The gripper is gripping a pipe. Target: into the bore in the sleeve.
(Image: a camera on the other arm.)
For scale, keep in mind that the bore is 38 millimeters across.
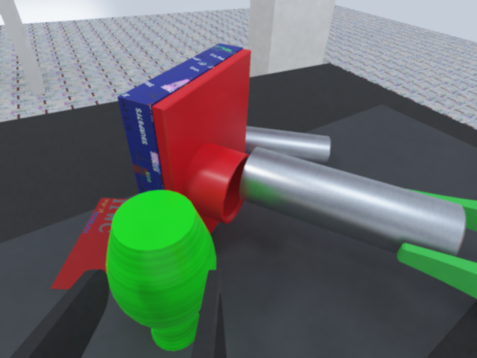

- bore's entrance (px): (238, 189)
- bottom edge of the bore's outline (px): (229, 218)
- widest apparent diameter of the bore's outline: 61 px
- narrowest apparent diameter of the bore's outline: 18 px
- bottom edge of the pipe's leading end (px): (242, 200)
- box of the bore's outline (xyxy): [224, 160, 250, 217]
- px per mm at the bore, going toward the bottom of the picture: 1.6
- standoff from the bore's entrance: 0.0017 m
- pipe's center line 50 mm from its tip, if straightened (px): (326, 197)
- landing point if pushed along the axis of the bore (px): (248, 172)
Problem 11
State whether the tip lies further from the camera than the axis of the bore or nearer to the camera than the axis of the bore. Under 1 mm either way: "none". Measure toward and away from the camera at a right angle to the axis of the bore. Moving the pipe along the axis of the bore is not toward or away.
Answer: further
